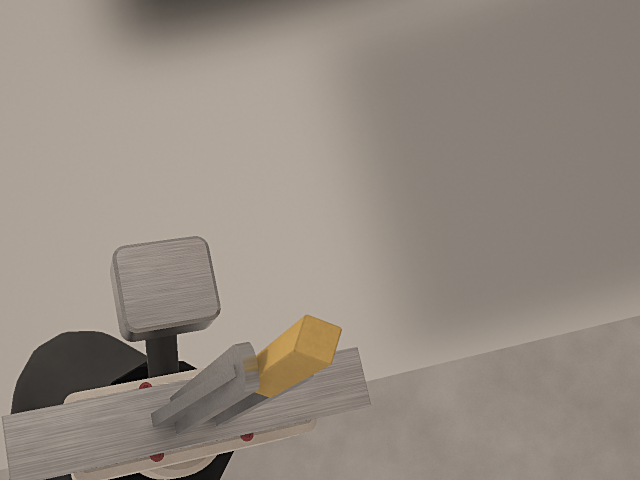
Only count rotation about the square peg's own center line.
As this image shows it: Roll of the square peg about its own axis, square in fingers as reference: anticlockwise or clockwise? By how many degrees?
Clockwise, 31 degrees
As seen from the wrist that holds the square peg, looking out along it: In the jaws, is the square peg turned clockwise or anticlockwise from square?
Anticlockwise
